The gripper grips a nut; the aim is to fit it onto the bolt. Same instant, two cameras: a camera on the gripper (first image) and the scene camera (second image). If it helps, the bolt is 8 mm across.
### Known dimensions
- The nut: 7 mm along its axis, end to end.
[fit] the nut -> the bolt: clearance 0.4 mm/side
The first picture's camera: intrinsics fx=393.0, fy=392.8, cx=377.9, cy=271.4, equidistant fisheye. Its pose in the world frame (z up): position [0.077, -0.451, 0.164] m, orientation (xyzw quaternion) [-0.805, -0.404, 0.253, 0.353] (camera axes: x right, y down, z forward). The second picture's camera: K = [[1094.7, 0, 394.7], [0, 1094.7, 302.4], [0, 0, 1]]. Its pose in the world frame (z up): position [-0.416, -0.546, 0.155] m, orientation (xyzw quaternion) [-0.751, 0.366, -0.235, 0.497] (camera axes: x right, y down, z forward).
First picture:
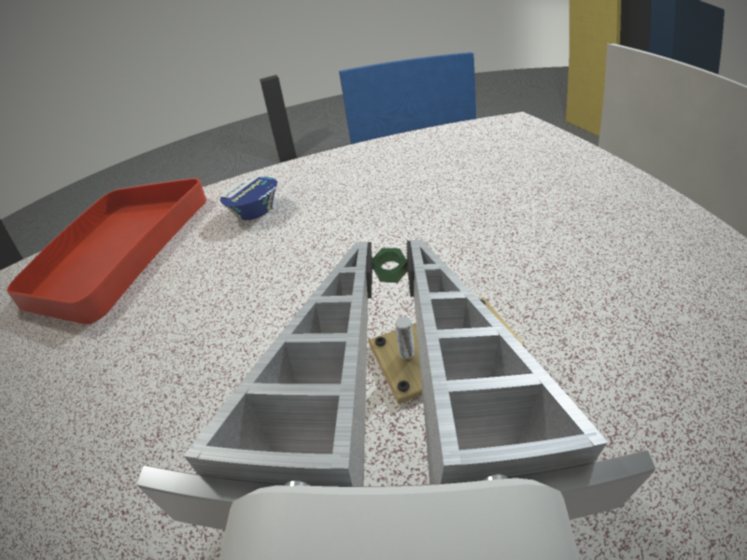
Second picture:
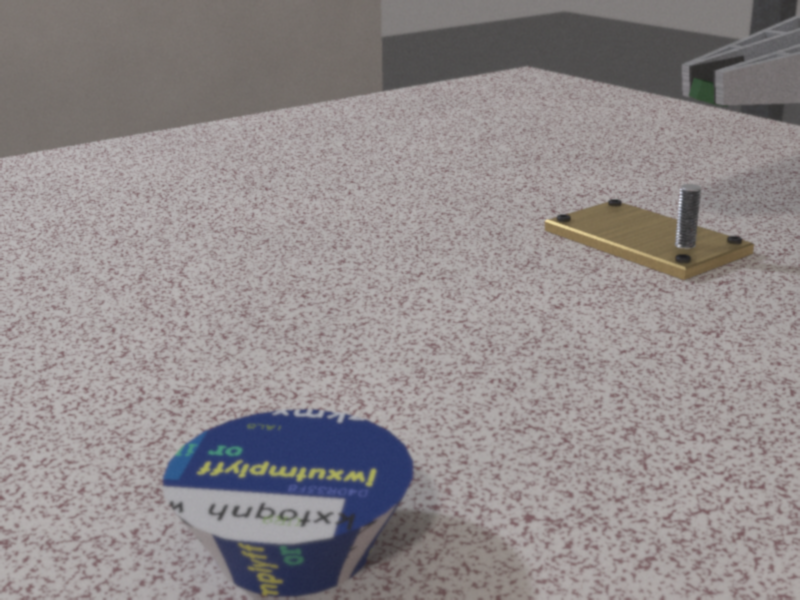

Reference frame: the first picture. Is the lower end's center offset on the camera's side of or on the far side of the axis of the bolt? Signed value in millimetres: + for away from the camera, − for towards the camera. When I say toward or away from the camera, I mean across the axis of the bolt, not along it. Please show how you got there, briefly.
The first picture: lower end at [390, 270], bolt at [403, 322]
The second picture: lower end at [707, 101], bolt at [691, 186]
Let g be the gap along the axis, d the offset away from the first picture's camera, and s the offset to the right in the first picture
s ≈ -2.7 mm
In the first picture it looks 21.8 mm out along the axis: 0.69 g + 0.72 d + 0.01 s = 21.8
In the second picture it looks 31.4 mm out along the axis: 0.96 g - 0.17 d + 0.23 s = 31.4
Solving: g = 33.1 mm, d = -1.4 mm
=> -1.4
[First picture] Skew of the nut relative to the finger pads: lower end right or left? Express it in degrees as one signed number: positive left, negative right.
-4
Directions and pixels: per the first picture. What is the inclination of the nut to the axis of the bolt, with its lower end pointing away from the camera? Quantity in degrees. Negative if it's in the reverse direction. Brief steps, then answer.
If it were straight, the nut would be seen about 52° from end-on
It's seen about 36° from end-on
Its tail end leans 52 - 36 = 16° towards the camera, so its lower end points away from the camera
=> 16
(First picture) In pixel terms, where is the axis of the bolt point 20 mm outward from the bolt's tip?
[399, 290]
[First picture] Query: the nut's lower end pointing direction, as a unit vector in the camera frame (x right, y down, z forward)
[0.12, 0.58, 0.81]
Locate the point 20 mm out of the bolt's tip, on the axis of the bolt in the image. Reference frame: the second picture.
[696, 135]
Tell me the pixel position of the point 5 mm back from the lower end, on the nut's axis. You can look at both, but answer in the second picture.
[712, 88]
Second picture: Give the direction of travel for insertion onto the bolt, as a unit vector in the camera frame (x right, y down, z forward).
[0.01, 0.92, 0.40]
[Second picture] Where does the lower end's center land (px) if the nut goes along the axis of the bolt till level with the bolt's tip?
[698, 188]
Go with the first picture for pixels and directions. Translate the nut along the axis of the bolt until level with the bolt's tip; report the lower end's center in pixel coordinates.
[397, 325]
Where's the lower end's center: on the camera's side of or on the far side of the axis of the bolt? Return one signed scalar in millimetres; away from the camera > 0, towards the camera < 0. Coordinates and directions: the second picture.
-1.3
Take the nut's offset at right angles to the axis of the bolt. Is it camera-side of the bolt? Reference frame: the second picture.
Yes.
